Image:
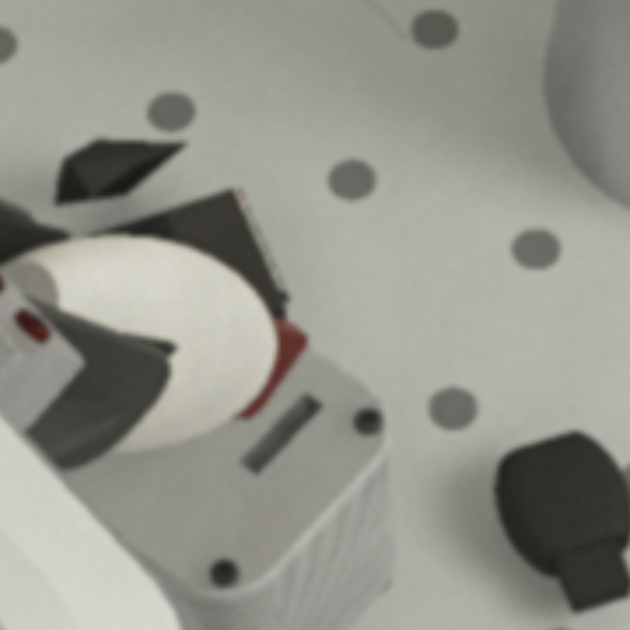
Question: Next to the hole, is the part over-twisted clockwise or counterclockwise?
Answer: clockwise
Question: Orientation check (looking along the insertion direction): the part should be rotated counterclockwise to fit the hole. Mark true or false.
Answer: True
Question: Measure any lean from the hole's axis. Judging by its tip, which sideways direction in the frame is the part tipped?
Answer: Right
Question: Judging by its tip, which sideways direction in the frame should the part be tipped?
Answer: Left
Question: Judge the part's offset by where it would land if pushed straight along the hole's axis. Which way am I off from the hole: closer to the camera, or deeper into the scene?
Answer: Deeper into the scene.
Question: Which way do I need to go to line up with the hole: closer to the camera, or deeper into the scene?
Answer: Closer to the camera.
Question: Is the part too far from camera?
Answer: Yes
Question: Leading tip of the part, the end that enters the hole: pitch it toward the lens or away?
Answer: Toward the lens
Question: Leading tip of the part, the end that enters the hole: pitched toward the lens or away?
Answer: Away
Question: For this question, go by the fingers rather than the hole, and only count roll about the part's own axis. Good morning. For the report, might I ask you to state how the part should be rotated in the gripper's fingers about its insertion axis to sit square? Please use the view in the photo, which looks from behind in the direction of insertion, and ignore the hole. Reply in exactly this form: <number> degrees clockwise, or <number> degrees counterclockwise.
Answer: 7 degrees clockwise
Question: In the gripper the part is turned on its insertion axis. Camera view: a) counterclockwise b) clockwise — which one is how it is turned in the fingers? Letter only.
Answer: a
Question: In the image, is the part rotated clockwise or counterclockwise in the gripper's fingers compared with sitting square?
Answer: counterclockwise
